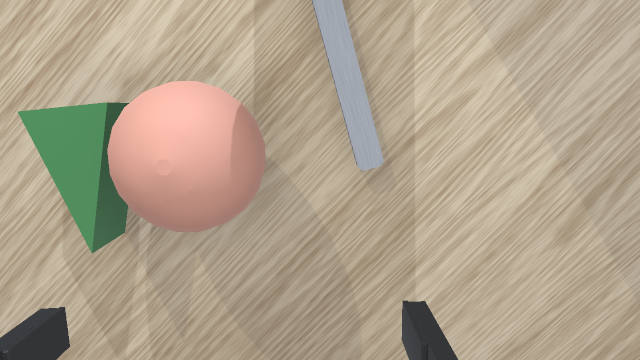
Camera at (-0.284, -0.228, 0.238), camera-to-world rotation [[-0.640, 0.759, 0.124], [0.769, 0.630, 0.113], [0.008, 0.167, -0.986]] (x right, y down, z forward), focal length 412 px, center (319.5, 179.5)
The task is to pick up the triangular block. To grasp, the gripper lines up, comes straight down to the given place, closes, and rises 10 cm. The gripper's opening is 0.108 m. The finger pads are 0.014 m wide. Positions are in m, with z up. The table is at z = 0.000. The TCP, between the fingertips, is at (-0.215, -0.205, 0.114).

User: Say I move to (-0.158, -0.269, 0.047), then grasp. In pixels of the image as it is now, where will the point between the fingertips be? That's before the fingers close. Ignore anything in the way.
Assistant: (83, 258)

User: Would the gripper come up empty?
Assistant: Yes.
